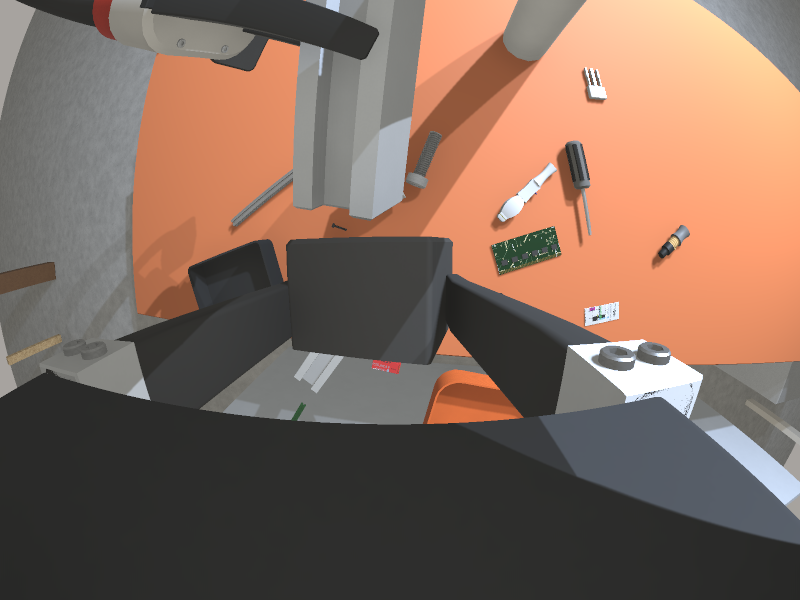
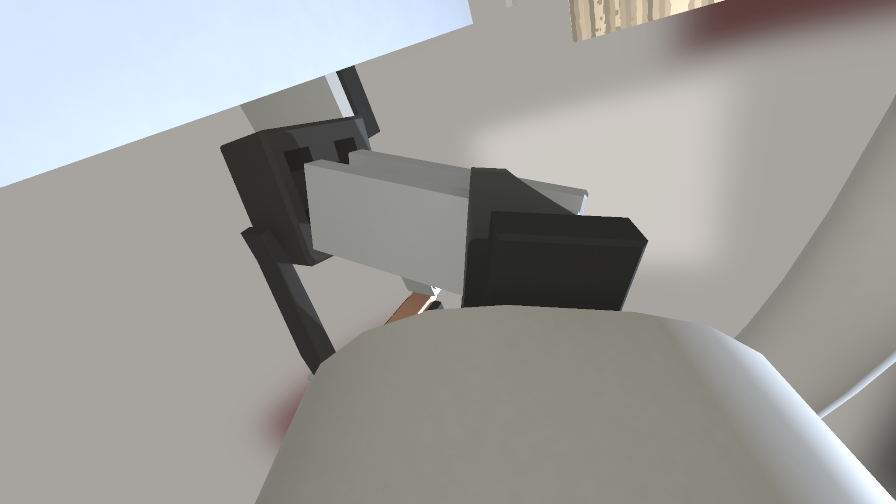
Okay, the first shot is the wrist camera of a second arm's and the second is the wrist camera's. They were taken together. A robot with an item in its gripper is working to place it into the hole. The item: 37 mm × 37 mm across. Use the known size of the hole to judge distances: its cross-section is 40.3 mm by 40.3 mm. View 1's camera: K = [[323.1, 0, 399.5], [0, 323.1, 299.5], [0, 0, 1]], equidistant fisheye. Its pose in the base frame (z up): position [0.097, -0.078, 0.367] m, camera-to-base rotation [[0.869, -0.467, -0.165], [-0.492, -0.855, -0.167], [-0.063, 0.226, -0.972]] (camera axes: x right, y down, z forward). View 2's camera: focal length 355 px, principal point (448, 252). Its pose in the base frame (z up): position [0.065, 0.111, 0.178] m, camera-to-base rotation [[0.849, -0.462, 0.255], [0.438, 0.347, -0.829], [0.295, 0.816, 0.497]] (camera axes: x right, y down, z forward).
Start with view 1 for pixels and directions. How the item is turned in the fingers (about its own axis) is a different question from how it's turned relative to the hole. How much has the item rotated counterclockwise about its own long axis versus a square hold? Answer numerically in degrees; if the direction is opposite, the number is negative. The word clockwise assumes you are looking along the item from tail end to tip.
-5
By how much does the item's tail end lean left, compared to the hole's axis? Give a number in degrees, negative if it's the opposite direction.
-4
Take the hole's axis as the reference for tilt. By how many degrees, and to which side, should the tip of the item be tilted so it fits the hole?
4° to the right
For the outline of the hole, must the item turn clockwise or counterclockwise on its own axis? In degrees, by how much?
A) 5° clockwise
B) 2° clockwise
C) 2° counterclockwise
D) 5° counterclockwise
C
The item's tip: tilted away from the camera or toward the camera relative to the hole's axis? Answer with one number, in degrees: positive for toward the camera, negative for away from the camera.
-21
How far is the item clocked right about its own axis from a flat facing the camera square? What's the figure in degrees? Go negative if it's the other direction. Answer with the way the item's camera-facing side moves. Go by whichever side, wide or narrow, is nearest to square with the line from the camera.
-26
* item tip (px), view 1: (350, 204)
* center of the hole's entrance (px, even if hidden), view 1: (376, 237)
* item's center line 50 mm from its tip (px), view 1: (358, 93)
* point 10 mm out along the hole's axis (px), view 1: (376, 215)
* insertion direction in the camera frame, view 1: [0.00, 0.98, 0.18]
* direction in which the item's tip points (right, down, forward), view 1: [-0.10, 0.85, 0.52]
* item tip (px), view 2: (336, 196)
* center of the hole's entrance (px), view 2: (334, 184)
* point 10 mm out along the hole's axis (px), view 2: (346, 183)
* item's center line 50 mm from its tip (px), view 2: (435, 220)
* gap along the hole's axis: 15.2 mm
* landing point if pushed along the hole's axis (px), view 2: (318, 198)
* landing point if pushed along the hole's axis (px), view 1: (350, 238)
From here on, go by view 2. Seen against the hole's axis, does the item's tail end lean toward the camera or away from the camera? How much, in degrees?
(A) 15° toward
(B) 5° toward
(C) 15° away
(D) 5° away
C
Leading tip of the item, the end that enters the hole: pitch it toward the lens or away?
Away
